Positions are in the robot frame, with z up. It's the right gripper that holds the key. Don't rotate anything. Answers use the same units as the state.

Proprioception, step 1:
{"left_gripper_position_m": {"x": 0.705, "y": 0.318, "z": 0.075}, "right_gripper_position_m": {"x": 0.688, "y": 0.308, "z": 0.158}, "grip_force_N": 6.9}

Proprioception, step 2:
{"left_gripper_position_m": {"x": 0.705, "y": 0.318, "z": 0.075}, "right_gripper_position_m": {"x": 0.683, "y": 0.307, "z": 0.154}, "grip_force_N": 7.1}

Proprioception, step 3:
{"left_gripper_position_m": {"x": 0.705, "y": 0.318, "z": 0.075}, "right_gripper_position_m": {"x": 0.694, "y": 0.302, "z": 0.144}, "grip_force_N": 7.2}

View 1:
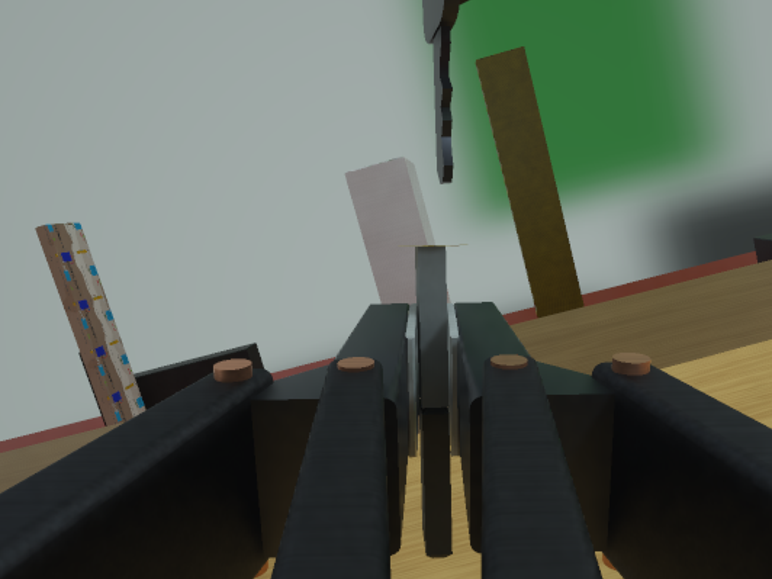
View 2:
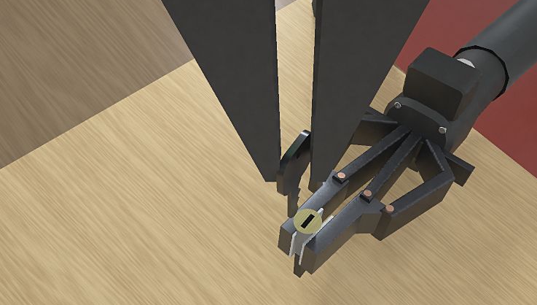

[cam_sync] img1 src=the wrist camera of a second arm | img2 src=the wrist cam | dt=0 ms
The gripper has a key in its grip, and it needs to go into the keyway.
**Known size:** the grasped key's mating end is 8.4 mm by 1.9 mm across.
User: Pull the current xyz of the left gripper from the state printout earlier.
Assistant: {"x": 0.705, "y": 0.318, "z": 0.075}

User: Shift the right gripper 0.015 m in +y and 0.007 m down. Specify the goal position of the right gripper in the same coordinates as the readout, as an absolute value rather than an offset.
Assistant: {"x": 0.694, "y": 0.317, "z": 0.137}
